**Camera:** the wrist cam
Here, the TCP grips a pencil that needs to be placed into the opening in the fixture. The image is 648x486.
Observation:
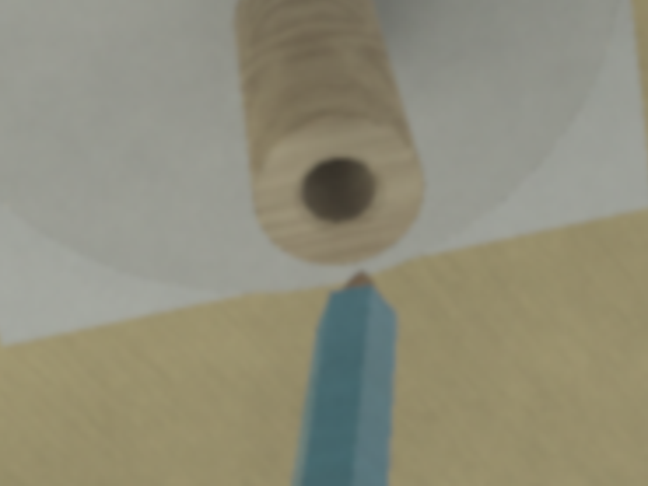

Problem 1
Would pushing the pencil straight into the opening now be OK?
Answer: No. Swing the pencil's rear end 7 degrees right and 12 degrees away from the camera, pivoting on its leading end. Move the pencil 1 mm left and 3 mm away from the camera. Then push it straight in.
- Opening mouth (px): (339, 194)
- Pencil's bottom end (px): (362, 272)
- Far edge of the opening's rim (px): (346, 226)
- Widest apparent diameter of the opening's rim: 77 px
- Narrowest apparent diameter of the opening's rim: 65 px
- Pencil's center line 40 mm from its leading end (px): (345, 428)
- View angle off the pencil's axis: 23 degrees
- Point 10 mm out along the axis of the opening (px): (347, 232)
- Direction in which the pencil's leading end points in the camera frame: [0.00, -0.27, 0.96]
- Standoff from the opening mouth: 25 mm
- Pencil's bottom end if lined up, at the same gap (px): (359, 294)
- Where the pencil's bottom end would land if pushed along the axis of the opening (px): (341, 173)
